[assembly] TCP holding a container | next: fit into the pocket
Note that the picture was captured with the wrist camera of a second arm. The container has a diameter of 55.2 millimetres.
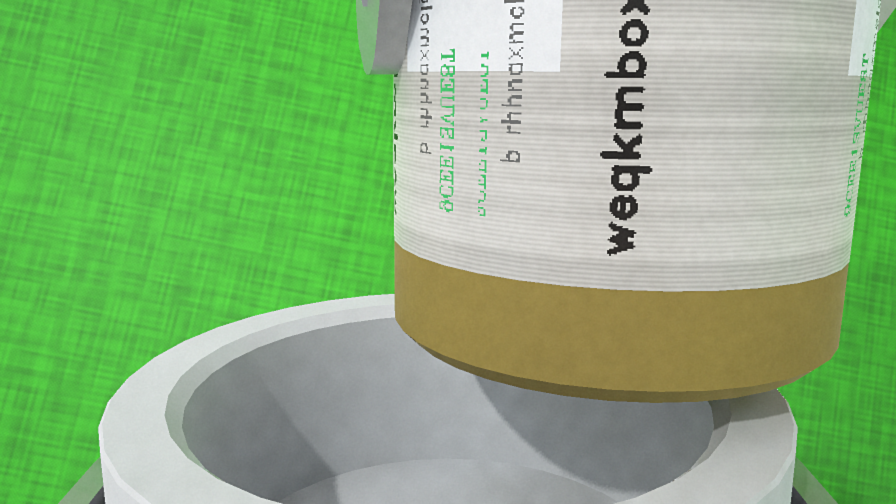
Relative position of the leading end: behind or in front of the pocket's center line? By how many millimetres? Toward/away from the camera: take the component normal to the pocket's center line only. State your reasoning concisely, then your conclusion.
Leading end at (604, 325), pocket at (448, 376)
Gap along the axis ≈ 4.5 mm
Pushed straight in, it lands at (603, 358)
Its miss has a component of 24.7 px away from the viewer
Scale that way ≈ 2.78 px/mm
Offset = 24.7 / 2.78 = 8.9 mm
So: behind, 8.9 mm
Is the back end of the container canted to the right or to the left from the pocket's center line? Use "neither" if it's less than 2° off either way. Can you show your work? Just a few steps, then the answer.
Leading end at (604, 325)
30 mm back along its center line: (617, 93)
If it were straight, that would be at (614, 93)
The difference has a component of 2.6 px to the right
At about 8.23 px/mm, that's 2.6 / 8.23 = 0.3 mm
Its back end leans asin(0.3 / 30) = 1° that way, so its leading end points to the left
So: neither
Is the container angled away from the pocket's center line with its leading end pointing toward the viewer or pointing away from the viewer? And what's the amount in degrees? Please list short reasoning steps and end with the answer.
If it were straight, the container would be seen about 72° from end-on
It's seen about 73° from end-on
Its back end leans 73 - 72 = 1° away from the viewer, so its leading end points toward the viewer
So: toward, 1°
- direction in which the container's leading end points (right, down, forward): [-0.01, 0.98, 0.21]
